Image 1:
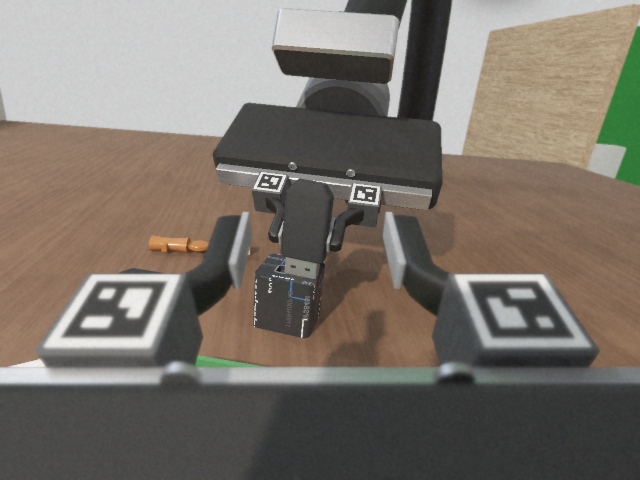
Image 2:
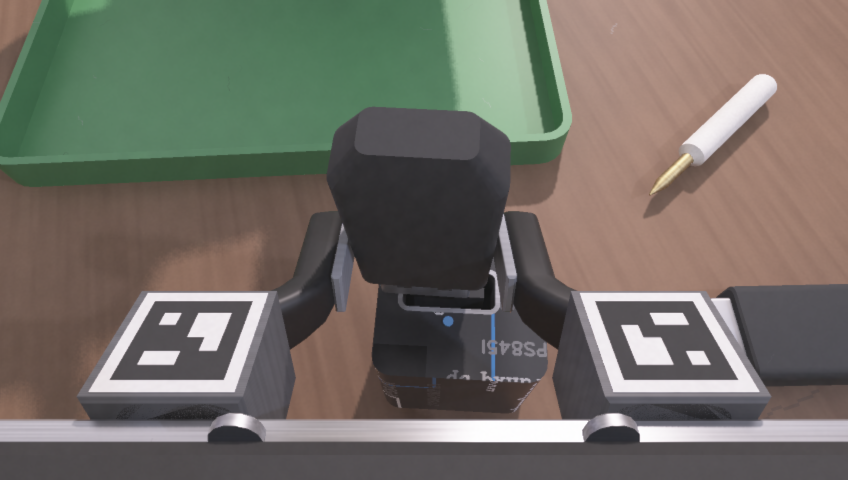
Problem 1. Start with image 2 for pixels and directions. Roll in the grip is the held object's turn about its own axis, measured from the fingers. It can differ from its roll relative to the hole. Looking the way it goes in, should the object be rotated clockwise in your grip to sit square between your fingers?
No

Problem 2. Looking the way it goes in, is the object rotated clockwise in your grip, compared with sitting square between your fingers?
Yes

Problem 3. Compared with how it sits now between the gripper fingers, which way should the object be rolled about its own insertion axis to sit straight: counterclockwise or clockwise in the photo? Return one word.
counterclockwise

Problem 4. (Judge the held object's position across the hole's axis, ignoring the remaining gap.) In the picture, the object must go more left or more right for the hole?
More right

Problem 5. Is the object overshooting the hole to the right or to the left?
left

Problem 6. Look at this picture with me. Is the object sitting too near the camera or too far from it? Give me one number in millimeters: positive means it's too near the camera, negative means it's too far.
-2.0 mm

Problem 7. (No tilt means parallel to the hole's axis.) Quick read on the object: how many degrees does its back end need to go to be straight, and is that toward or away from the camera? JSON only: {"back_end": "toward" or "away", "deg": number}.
{"back_end": "away", "deg": 3}

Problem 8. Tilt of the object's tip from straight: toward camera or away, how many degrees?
Away, 3°

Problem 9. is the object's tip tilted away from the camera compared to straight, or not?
yes
